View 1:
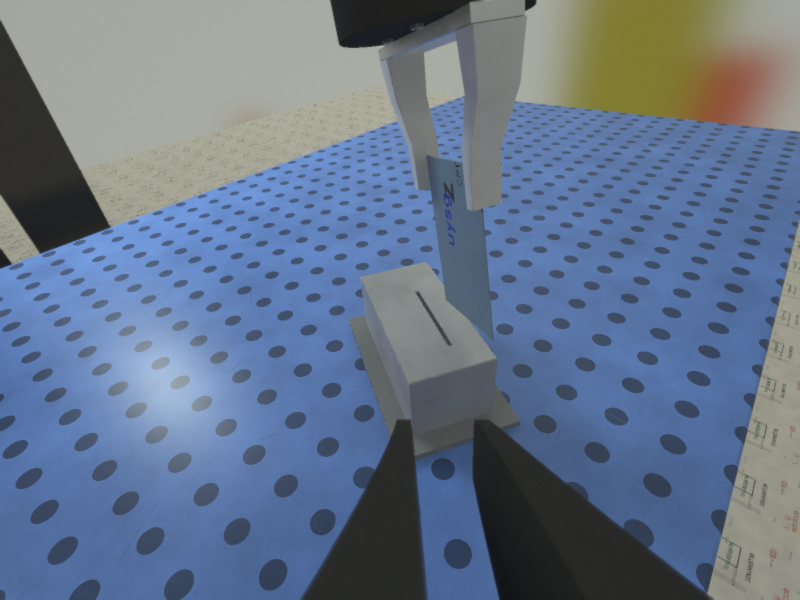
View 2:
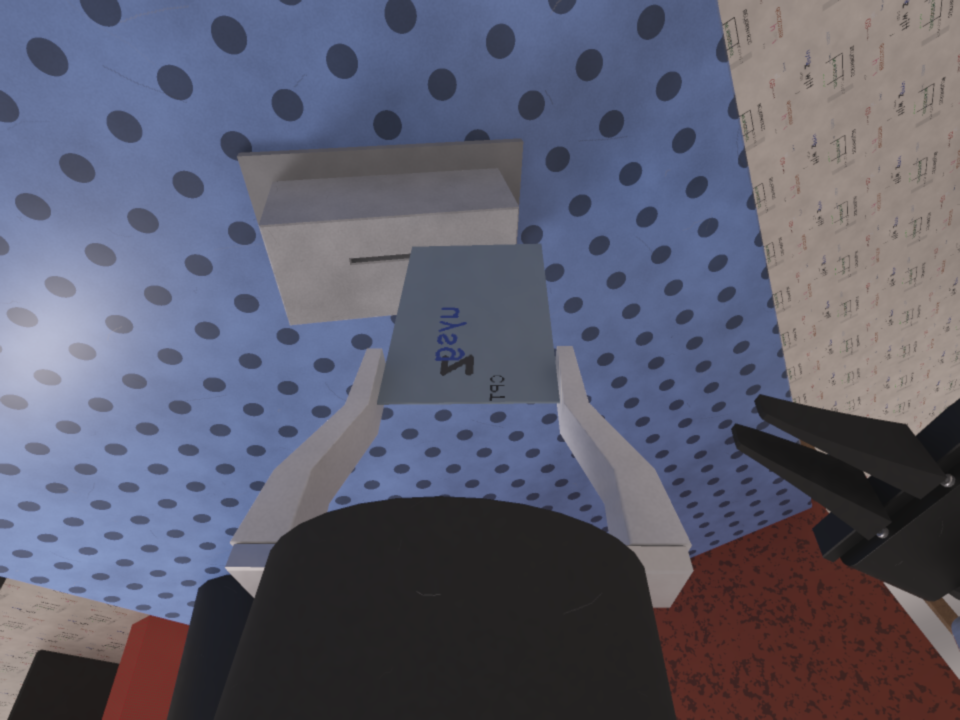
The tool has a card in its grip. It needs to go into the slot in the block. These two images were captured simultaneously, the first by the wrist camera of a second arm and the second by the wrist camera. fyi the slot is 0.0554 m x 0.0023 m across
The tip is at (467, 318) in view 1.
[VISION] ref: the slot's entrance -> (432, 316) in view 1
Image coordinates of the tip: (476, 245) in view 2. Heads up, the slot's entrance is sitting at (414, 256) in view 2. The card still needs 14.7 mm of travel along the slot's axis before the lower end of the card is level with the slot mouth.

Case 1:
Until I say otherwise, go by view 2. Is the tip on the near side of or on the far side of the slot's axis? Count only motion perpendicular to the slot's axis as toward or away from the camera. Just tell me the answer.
near side
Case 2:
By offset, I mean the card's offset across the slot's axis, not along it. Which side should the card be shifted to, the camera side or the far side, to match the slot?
The far side, 6.1 mm.
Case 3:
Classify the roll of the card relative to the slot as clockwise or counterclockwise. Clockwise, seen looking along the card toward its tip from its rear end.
counterclockwise
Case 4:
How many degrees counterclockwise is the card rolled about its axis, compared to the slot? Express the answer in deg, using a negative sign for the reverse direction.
3
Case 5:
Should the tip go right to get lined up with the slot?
no
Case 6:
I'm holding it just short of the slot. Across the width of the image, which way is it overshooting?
To the right.
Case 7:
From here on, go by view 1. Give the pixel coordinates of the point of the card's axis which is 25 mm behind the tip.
(462, 277)
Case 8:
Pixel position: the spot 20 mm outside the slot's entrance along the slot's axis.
(432, 290)
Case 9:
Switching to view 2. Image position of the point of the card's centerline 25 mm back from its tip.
(474, 281)
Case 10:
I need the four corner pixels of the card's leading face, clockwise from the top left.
(415, 246), (538, 243), (538, 245), (415, 248)
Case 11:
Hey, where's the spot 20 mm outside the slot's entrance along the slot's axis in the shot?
(418, 280)
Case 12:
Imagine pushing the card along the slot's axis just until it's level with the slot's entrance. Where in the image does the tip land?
(470, 229)
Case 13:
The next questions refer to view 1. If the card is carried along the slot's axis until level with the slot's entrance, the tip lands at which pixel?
(466, 337)
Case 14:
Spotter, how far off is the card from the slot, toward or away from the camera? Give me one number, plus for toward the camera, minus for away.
+18.9 mm
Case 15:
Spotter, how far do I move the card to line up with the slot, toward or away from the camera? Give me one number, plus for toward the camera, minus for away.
-18.9 mm
